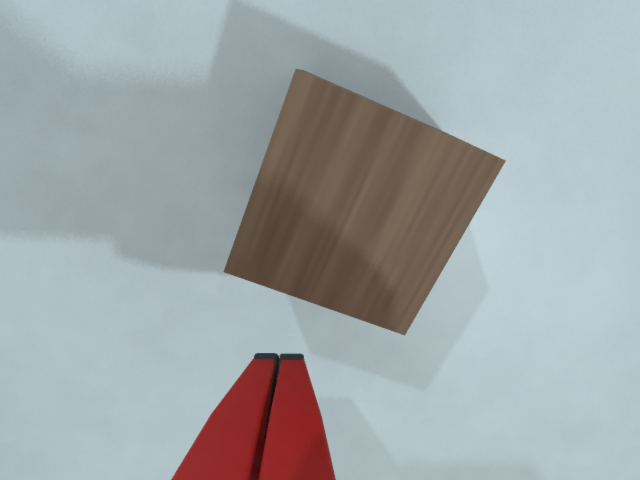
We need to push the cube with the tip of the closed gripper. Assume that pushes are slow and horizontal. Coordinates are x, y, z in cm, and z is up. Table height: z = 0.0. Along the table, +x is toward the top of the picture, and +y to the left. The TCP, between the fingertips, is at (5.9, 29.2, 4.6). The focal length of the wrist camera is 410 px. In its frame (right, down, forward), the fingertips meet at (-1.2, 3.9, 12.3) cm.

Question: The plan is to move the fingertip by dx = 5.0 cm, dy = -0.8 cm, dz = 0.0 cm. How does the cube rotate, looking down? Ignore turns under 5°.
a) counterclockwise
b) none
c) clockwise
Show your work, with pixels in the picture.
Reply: The push goes from (279, 371) to (305, 211).
In the picture, it goes mostly up.
The center of mass is at (349, 190). Projected to the push's height, it's at (355, 212).
The push's line passes left of the center of mass.
Pushing up, left of the center of mass, turns it clockwise.
Answer: c
